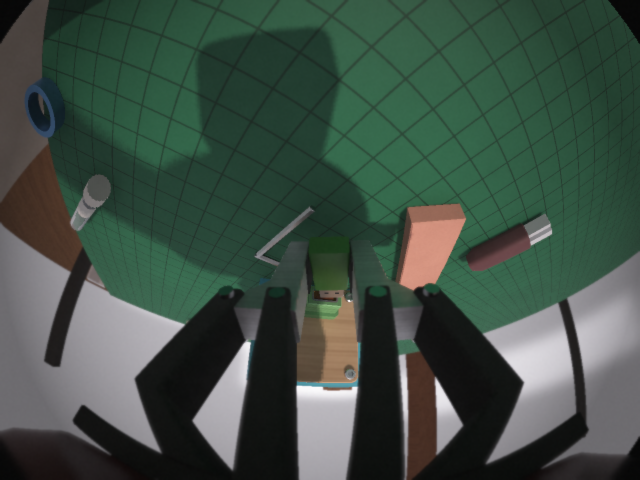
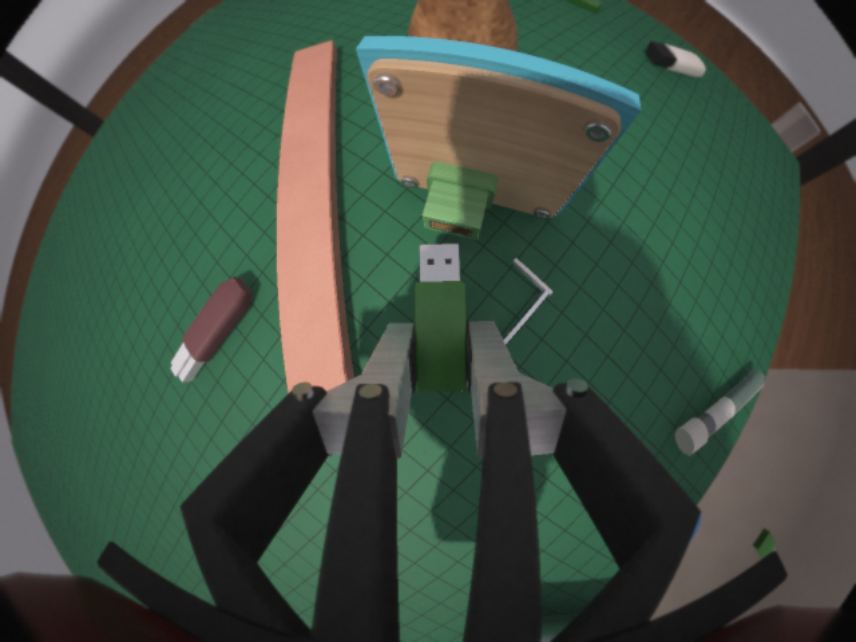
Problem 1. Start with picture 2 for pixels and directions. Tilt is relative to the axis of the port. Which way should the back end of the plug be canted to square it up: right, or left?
It should be canted left.
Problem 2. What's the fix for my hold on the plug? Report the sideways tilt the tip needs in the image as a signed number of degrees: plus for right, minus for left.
16°
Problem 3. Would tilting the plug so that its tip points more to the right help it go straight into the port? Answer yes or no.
yes
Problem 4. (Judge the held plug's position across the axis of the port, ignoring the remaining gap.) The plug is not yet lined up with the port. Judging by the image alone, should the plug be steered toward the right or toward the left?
Toward the right
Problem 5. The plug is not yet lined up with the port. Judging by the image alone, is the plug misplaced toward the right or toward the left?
Toward the left
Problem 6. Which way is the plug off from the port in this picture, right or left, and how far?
Left, 2 mm
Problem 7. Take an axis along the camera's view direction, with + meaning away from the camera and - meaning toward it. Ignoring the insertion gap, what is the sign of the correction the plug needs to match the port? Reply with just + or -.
+
